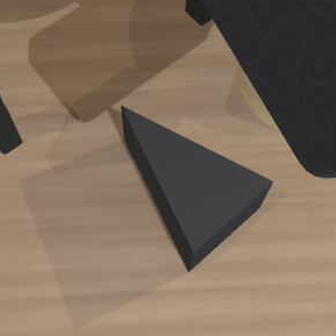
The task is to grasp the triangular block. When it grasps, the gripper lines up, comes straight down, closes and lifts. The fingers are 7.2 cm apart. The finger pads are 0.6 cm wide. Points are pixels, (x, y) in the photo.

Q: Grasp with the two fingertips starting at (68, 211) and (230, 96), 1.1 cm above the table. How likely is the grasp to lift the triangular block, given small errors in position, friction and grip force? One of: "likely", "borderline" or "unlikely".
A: likely
